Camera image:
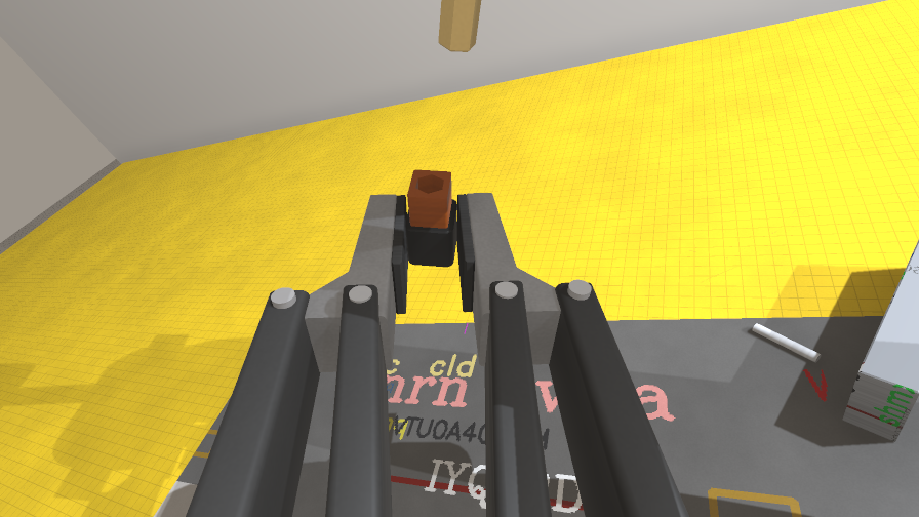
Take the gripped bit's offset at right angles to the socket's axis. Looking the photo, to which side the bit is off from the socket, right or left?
Right
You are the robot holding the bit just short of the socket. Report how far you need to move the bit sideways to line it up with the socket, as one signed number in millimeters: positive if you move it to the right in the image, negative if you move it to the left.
-6.8 mm
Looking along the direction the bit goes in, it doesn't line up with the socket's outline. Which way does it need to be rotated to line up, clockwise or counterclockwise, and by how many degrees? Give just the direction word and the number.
counterclockwise 16
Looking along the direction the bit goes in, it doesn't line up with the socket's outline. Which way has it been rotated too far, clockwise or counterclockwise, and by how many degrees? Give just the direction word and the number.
clockwise 16
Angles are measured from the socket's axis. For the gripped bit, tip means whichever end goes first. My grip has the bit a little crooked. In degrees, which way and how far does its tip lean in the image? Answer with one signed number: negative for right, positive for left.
6°
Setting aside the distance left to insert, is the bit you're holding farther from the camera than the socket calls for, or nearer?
Nearer
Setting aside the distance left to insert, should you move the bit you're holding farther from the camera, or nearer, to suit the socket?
Farther
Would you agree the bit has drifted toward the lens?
Yes
